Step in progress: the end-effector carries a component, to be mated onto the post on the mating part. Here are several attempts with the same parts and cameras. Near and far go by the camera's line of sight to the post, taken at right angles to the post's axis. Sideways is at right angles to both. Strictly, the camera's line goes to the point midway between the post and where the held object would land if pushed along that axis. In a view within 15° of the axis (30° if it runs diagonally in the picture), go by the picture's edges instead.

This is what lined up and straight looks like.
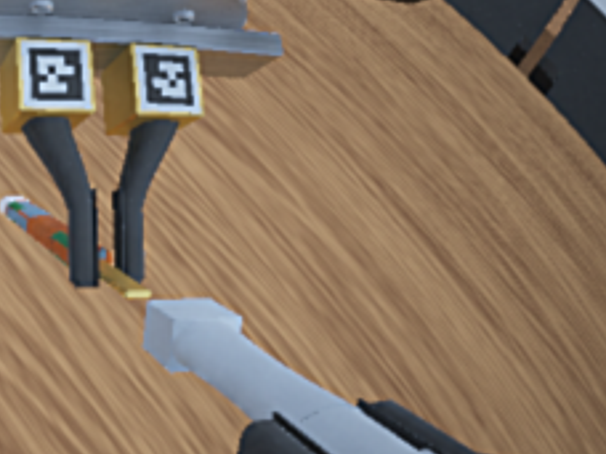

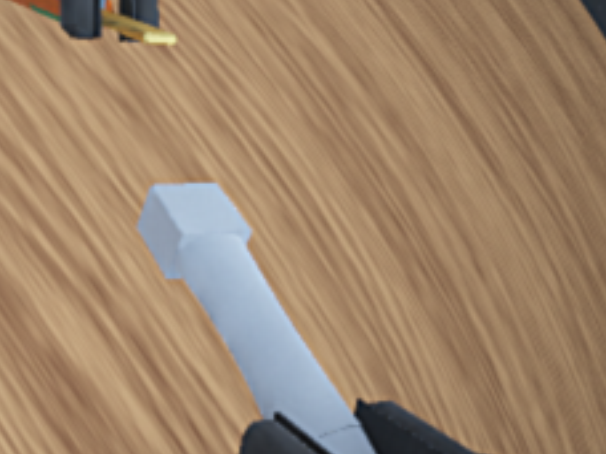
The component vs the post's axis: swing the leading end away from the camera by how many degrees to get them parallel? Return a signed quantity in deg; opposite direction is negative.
10
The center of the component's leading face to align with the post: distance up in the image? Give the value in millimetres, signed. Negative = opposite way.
20.2
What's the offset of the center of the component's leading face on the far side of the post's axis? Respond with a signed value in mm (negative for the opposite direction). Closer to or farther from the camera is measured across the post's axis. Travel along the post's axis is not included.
17.2
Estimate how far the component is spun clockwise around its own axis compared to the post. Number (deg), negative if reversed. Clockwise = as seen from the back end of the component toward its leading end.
0
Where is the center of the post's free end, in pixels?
[161, 39]
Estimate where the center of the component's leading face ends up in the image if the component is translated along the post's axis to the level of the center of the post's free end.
[172, 201]

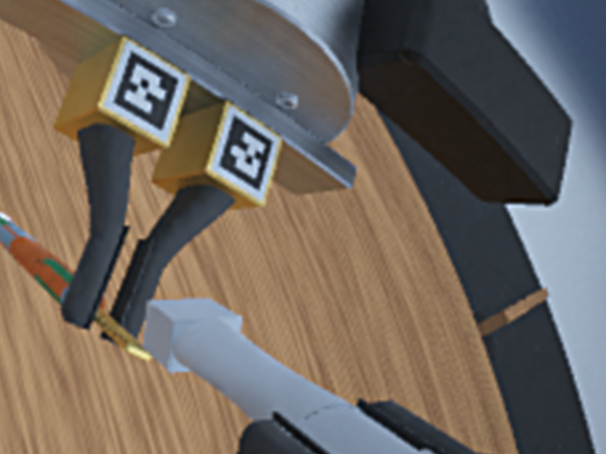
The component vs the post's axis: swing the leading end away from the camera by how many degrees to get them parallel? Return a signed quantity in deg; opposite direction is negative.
-2
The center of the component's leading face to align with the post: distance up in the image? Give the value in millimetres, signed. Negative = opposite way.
-8.3
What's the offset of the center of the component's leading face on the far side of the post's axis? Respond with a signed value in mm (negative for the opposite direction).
1.9
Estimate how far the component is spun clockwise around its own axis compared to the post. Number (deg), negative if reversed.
-26
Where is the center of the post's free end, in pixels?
[139, 353]
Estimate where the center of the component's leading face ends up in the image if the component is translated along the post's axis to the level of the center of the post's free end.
[175, 322]

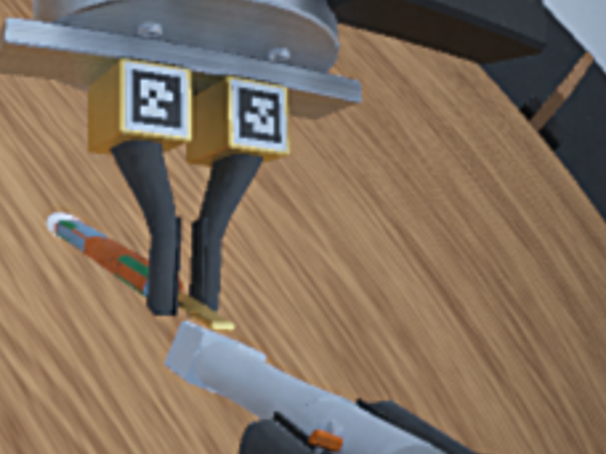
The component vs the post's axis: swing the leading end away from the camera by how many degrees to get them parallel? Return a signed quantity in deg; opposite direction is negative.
-9
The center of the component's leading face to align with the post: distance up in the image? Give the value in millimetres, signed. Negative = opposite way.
6.5
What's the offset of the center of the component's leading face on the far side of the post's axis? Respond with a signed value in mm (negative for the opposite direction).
-9.9
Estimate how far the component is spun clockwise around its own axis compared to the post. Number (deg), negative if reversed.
16
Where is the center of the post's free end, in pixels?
[223, 327]
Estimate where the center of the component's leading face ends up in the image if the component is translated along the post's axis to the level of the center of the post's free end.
[172, 331]

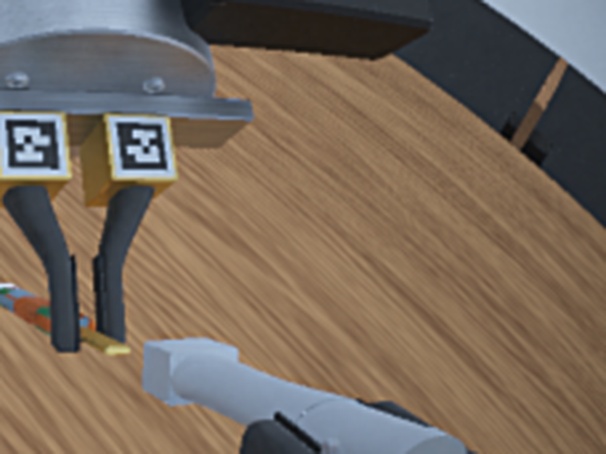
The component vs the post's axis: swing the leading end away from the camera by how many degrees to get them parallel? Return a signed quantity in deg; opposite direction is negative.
0
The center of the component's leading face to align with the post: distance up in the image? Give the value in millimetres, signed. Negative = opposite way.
-2.4
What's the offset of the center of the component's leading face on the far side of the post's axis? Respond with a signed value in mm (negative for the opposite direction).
3.1
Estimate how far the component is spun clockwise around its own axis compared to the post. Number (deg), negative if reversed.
0
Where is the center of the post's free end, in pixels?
[118, 351]
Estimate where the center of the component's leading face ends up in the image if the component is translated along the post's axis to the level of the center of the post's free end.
[135, 346]

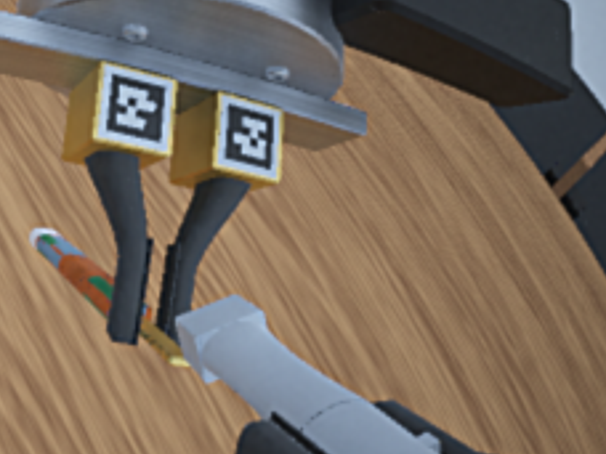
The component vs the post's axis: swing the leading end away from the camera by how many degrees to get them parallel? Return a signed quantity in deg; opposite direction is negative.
-5
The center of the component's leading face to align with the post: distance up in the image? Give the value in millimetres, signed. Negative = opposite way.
-8.2
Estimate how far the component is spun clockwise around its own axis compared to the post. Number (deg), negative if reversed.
-31
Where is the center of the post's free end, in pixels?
[183, 363]
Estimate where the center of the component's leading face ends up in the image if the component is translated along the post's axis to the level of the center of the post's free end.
[205, 323]

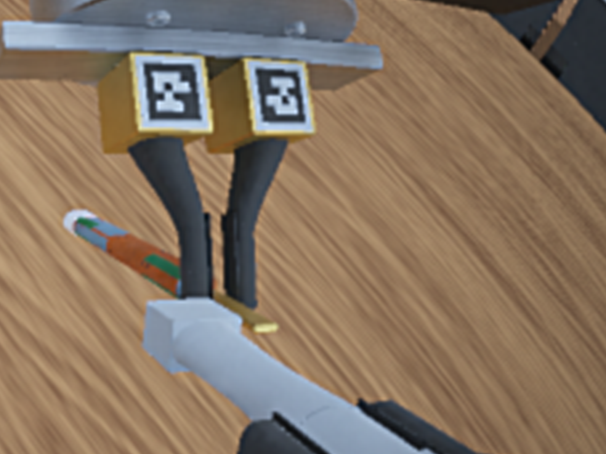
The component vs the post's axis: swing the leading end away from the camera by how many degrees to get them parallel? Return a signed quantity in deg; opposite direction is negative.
0
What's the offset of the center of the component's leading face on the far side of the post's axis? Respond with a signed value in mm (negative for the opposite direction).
-19.9
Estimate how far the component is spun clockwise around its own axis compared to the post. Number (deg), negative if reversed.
1
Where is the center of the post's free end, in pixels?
[266, 329]
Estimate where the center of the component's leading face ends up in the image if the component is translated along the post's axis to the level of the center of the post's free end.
[171, 319]

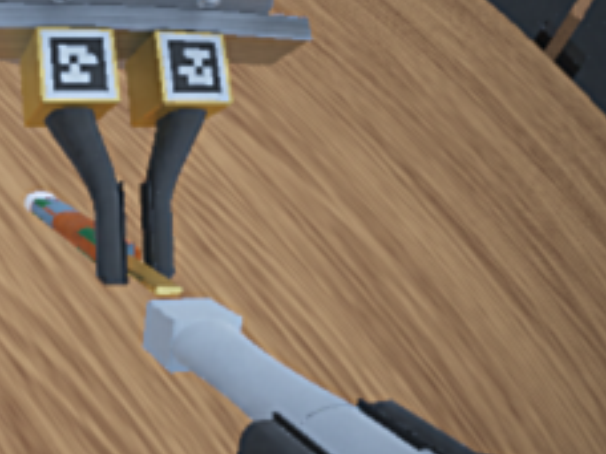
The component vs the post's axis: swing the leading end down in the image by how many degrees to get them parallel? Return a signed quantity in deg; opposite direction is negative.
0
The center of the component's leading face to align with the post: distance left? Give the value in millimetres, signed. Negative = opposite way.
-3.1
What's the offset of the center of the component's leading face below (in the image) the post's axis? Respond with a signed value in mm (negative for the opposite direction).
2.4
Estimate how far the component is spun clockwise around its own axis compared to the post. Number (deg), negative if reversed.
1
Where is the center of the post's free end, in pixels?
[169, 291]
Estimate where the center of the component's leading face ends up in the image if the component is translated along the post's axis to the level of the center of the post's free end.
[153, 304]
